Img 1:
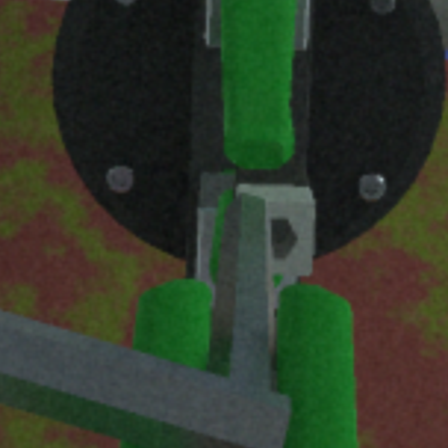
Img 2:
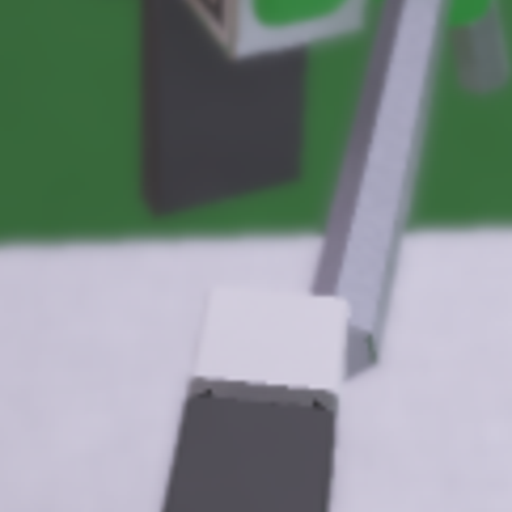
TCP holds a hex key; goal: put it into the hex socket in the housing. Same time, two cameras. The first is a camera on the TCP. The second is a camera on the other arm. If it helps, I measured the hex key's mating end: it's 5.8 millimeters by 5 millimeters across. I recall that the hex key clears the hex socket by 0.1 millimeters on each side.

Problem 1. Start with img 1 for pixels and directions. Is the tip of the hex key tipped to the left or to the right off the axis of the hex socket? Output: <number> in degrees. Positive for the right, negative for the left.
1
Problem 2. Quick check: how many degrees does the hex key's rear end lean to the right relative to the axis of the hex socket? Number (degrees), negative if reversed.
-1
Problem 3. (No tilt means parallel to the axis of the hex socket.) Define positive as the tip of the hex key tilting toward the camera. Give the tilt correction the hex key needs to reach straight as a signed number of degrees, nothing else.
5
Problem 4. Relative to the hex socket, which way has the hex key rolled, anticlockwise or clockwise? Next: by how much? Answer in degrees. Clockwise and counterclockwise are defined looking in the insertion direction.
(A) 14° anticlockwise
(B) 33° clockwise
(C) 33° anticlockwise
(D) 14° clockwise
D
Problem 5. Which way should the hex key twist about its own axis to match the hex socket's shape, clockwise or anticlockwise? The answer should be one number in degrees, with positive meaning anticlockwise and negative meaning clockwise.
14
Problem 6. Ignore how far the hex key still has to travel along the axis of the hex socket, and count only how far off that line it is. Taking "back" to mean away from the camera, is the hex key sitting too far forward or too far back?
too far forward
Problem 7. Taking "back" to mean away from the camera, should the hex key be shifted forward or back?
back
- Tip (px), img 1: (248, 214)
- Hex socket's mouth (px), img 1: (274, 238)
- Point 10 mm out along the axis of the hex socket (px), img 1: (277, 264)
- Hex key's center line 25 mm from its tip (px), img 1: (246, 266)
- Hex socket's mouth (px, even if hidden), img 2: (274, 349)
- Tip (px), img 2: (337, 353)
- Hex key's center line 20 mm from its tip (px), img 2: (378, 174)
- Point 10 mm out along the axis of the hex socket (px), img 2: (290, 245)
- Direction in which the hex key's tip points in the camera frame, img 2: [-0.18, 0.49, -0.85]
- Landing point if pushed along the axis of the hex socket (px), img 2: (333, 395)
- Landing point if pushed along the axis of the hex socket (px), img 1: (247, 206)
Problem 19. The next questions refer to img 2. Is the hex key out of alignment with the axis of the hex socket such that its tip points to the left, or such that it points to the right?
Left
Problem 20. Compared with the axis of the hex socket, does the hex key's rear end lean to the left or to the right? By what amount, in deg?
4° right
